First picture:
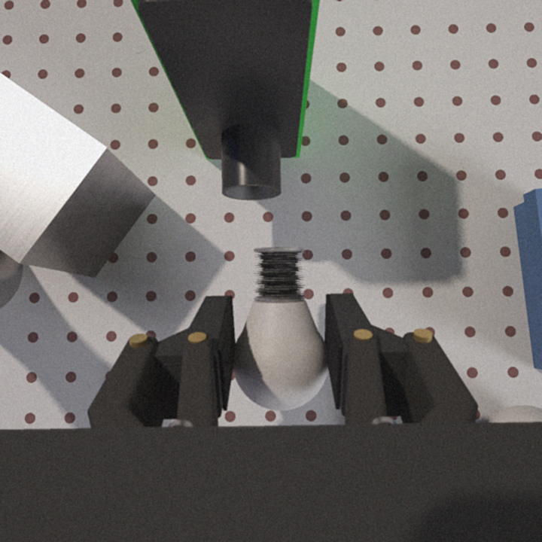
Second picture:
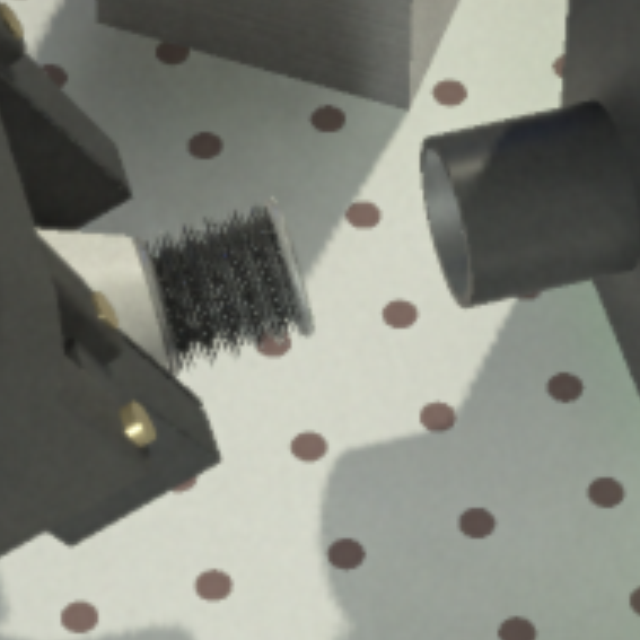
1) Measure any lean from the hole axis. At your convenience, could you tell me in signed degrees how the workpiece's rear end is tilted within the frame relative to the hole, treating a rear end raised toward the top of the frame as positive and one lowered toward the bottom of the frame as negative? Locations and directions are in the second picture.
-4°
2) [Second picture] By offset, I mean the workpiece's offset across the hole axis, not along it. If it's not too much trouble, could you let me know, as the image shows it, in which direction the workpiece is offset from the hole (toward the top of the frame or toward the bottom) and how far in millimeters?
Toward the bottom of the frame, 1.1 mm
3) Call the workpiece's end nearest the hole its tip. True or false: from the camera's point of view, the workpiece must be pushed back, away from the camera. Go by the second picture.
True
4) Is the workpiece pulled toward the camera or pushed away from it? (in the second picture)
pulled
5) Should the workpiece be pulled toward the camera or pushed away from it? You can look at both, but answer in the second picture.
pushed
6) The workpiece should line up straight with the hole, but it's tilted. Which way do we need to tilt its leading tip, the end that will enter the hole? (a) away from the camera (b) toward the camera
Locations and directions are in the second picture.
a
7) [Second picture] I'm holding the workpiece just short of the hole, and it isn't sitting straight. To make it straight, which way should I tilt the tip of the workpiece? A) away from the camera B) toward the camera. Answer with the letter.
A
